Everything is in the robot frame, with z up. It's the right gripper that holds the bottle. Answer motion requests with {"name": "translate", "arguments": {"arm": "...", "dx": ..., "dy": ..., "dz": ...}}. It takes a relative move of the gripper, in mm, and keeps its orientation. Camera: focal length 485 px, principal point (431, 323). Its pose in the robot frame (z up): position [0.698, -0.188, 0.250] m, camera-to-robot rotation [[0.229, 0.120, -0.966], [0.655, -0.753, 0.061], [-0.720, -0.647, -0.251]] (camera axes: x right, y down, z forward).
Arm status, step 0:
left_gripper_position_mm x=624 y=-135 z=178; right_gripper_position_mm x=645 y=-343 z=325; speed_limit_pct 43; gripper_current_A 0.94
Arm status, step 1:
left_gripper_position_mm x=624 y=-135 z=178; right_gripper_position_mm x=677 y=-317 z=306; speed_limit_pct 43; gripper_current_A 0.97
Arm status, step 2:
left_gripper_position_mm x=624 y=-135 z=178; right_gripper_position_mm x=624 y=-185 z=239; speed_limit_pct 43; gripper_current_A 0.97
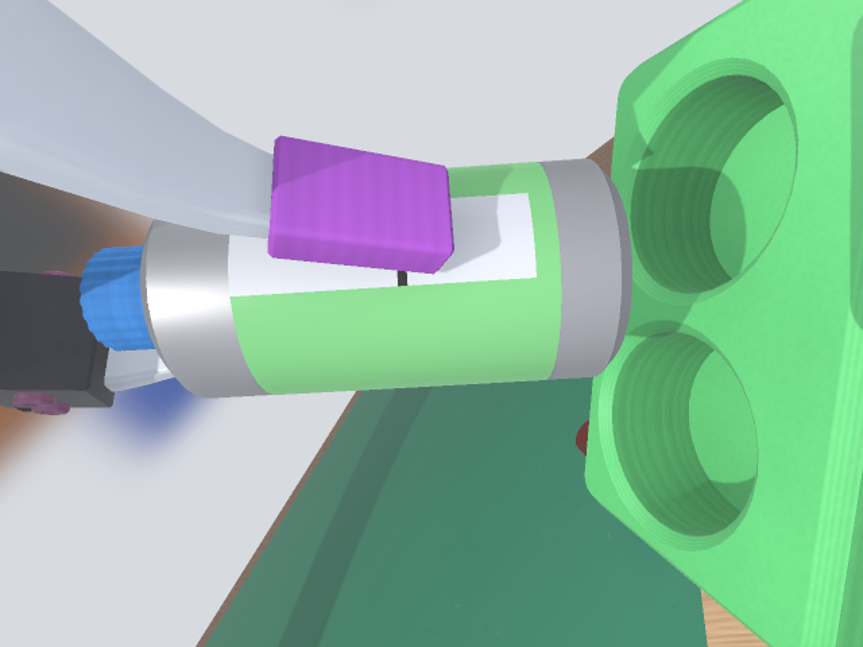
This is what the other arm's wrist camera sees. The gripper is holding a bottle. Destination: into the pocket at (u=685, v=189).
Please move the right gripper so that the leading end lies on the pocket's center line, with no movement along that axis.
{"name": "translate", "arguments": {"arm": "right", "dx": -7, "dy": 11, "dz": 9}}
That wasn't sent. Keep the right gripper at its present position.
{"name": "translate", "arguments": {"arm": "right", "dx": 0, "dy": 0, "dz": 0}}
